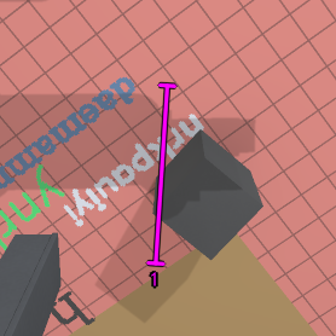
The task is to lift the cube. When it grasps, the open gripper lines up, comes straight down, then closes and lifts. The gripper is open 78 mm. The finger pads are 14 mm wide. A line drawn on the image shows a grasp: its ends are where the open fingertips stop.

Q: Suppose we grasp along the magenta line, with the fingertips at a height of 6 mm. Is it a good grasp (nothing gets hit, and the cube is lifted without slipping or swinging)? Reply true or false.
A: false
